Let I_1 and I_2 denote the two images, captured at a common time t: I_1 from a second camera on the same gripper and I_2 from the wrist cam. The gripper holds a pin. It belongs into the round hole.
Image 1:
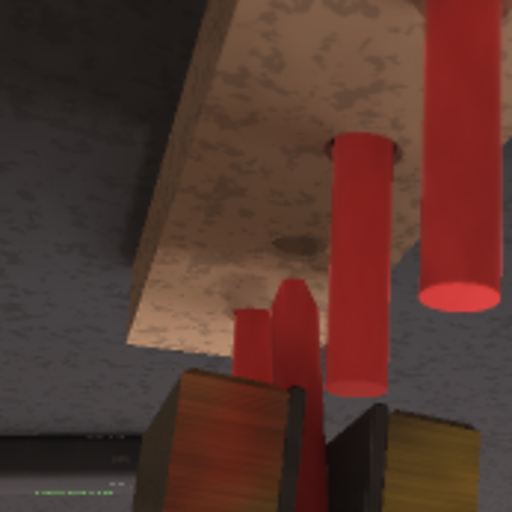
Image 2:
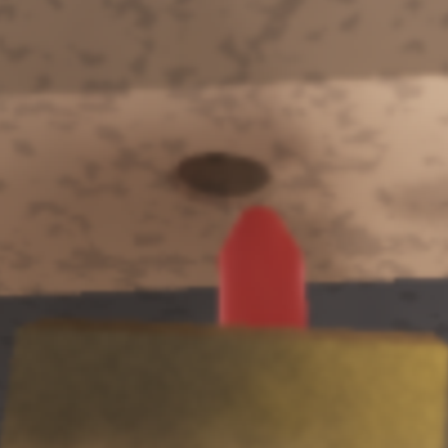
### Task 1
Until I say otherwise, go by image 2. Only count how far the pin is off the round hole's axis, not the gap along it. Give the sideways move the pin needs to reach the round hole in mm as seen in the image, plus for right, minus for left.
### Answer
-2.4 mm
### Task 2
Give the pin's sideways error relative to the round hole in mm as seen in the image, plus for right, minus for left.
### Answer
+2.4 mm
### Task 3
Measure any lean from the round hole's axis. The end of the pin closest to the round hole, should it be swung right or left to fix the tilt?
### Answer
It should be swung right.
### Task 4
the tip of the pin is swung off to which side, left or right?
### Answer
left
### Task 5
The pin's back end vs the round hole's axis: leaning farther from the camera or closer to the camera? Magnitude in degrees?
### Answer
Closer, 8 degrees
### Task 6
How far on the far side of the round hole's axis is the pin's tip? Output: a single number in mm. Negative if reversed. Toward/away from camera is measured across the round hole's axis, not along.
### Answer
-0.5
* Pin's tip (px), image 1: x=293, y=280
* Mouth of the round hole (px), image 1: x=300, y=249
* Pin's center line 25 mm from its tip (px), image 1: x=303, y=499
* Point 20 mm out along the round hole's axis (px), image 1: x=292, y=421
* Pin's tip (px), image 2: x=258, y=218
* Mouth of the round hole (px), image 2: x=223, y=181
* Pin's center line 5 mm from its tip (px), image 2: x=261, y=280
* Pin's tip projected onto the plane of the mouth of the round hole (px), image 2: x=260, y=180
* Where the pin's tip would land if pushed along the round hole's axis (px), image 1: x=294, y=257
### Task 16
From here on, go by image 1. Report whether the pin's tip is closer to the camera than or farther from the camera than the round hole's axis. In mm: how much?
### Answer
Farther, 2.4 mm
